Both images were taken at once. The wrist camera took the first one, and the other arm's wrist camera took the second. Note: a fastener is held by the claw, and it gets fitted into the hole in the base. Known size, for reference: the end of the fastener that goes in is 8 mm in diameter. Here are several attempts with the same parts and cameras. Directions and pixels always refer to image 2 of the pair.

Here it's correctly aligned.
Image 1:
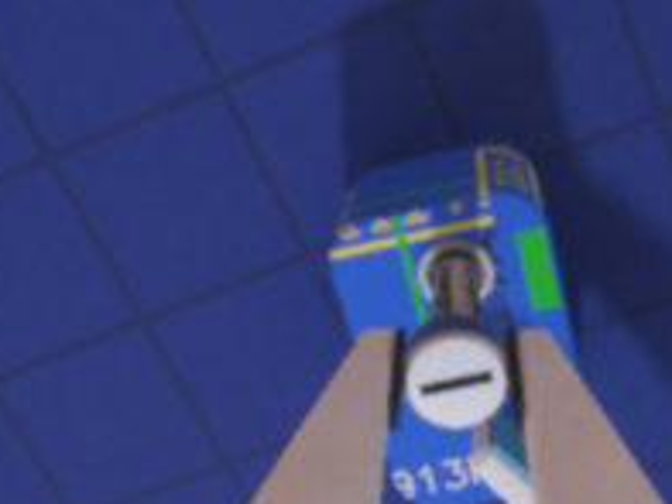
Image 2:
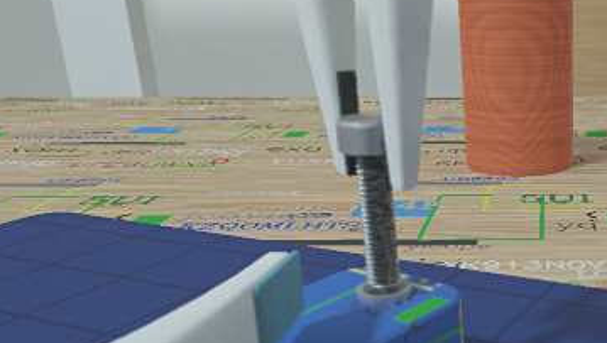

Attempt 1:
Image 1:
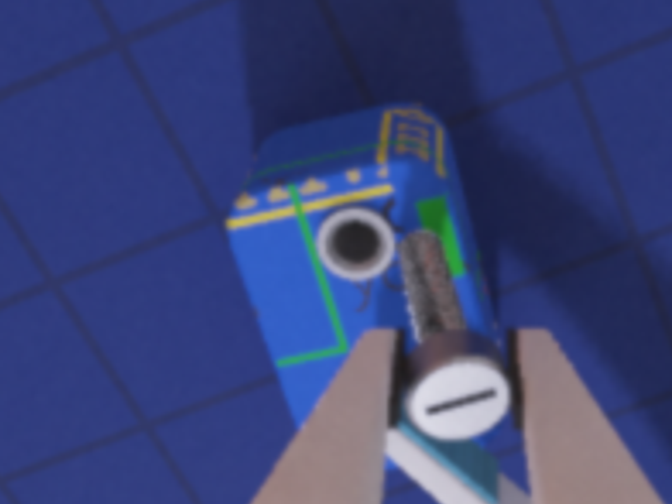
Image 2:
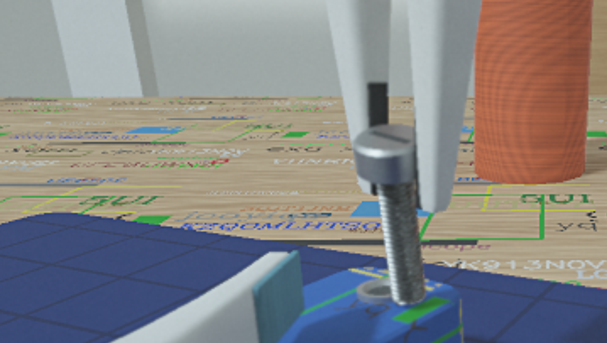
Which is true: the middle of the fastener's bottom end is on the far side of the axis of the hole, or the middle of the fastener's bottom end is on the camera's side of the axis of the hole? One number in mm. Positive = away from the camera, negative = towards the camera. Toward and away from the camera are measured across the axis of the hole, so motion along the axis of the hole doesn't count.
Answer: -9.5
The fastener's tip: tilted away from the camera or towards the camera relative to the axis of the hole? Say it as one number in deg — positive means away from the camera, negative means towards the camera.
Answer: 12
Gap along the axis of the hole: 0.9 mm

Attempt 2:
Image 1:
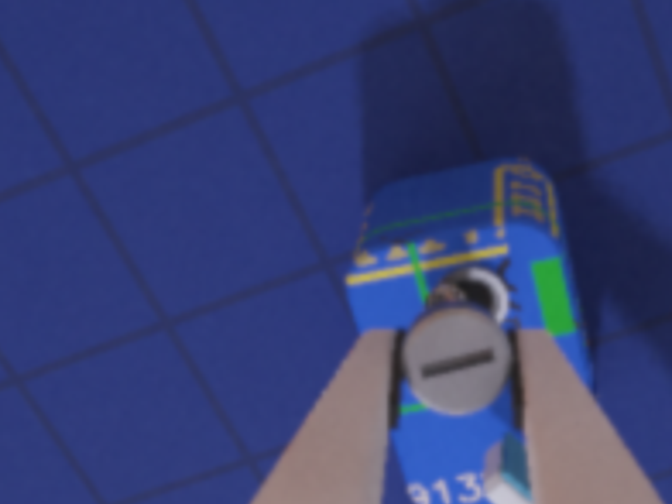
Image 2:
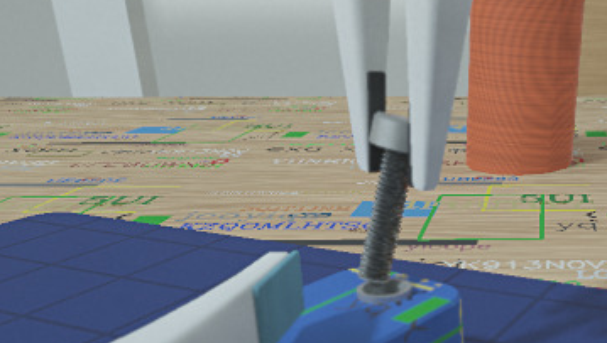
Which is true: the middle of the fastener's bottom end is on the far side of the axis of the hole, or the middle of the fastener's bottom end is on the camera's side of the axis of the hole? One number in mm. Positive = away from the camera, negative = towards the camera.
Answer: 3.5
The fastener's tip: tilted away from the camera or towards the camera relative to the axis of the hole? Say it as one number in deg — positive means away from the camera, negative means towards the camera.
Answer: -4
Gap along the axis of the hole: 1.2 mm
